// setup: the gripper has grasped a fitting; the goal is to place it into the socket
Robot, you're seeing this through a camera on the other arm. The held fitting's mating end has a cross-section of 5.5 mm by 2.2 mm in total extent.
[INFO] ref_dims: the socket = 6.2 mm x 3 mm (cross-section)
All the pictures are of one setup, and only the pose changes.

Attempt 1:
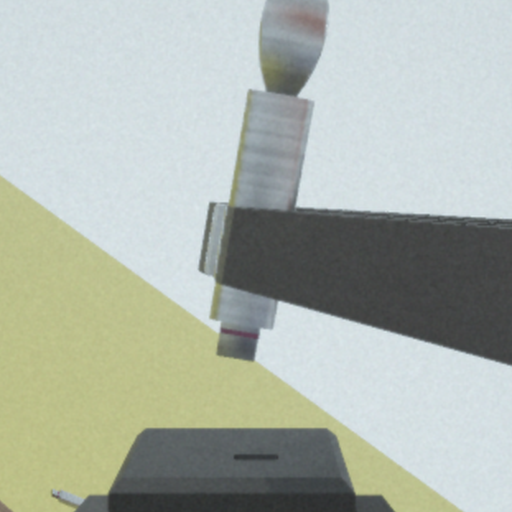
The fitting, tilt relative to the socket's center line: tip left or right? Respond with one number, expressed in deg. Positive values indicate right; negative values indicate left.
-10

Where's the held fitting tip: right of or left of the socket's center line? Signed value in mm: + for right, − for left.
-2.8

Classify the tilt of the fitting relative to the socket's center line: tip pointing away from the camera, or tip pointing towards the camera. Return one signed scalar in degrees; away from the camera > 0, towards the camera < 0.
0

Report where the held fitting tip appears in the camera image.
(235, 357)

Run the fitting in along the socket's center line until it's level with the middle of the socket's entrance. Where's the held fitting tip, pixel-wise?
(235, 455)

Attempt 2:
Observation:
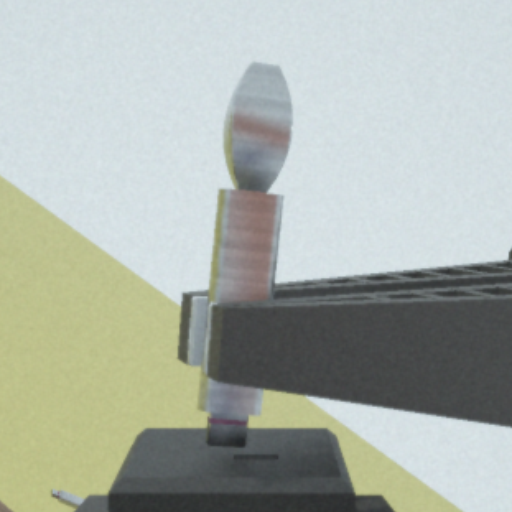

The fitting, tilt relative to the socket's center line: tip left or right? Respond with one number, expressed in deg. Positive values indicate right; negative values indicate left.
-6

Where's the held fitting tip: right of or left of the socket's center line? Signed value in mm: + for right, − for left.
-4.3

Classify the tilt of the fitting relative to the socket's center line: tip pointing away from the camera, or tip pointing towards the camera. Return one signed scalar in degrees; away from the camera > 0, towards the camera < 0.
-4

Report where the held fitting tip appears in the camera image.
(225, 445)

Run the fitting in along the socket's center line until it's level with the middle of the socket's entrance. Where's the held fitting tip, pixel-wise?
(225, 454)

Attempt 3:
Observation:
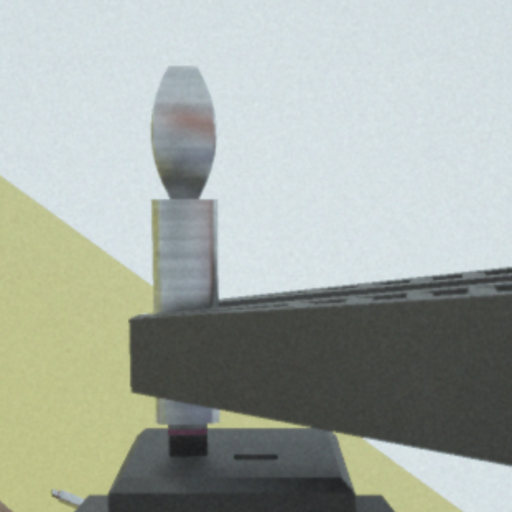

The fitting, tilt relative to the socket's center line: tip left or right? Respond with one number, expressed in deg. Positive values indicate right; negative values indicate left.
0

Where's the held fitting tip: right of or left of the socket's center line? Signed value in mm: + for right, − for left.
-9.5

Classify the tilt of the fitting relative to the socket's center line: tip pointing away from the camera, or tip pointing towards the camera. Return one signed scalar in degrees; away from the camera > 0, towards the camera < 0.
0

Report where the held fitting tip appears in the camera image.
(188, 454)

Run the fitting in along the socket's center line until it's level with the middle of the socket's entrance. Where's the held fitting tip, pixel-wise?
(188, 455)

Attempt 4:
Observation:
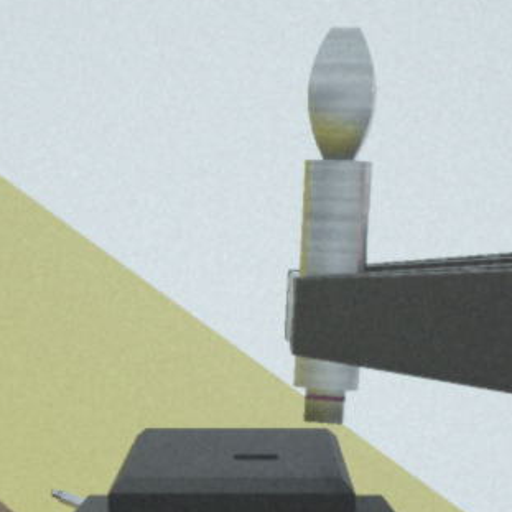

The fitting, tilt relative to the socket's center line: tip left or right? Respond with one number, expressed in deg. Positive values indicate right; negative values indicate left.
-3

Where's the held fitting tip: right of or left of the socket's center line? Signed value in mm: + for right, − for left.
+9.5

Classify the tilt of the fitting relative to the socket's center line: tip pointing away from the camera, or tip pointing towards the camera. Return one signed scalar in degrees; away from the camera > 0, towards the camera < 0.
-2

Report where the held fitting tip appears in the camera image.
(324, 421)

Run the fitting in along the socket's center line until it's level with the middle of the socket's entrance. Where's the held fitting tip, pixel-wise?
(323, 457)

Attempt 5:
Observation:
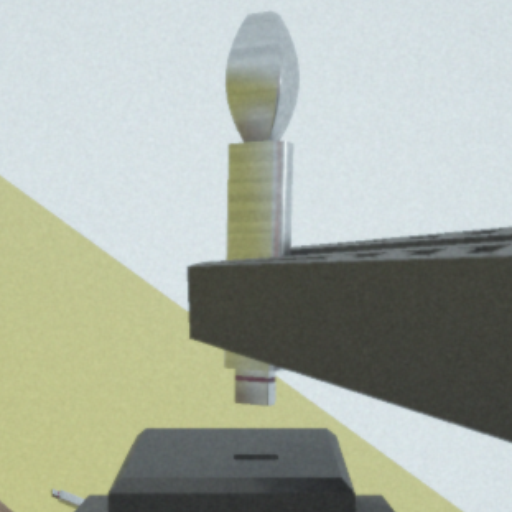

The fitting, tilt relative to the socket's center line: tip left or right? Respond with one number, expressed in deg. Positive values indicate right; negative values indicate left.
-2

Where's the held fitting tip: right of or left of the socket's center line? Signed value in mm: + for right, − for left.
-0.1

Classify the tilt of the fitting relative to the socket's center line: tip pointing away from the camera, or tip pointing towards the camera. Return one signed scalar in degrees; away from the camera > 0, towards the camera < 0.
-5

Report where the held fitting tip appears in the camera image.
(254, 404)

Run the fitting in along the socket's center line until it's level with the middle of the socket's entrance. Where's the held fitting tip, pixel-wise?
(254, 457)

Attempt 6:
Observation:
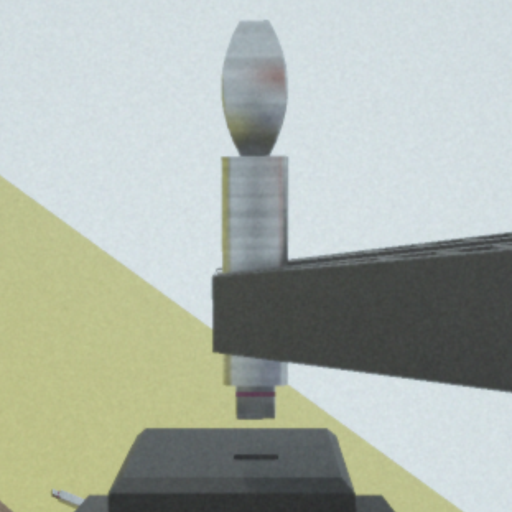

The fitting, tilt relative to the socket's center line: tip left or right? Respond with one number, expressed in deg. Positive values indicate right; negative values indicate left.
0

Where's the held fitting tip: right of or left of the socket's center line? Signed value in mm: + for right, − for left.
0.0

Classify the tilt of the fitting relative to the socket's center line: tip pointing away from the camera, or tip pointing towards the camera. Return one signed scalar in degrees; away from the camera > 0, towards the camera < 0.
0

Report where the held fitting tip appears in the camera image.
(255, 417)

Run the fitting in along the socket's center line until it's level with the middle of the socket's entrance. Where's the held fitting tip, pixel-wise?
(255, 457)
